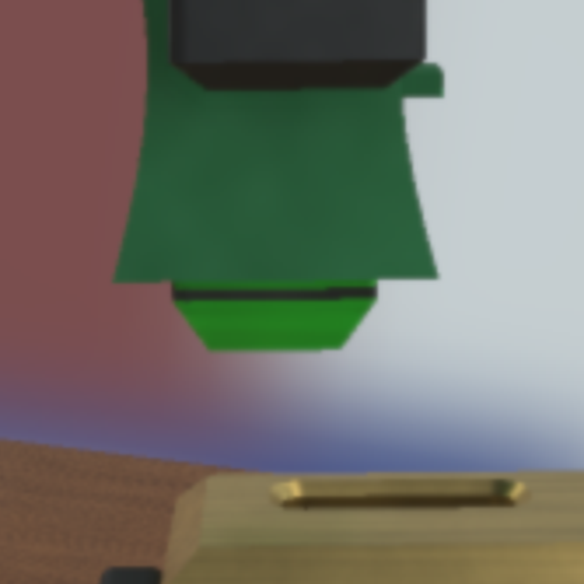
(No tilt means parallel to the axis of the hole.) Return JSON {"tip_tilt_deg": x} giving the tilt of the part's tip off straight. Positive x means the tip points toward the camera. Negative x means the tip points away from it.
{"tip_tilt_deg": -5}
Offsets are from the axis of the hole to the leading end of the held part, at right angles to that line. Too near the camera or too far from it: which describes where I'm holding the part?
Too far from it.
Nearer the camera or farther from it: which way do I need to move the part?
Nearer the camera.
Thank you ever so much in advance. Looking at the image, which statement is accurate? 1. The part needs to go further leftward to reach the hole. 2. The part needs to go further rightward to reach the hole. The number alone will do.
2
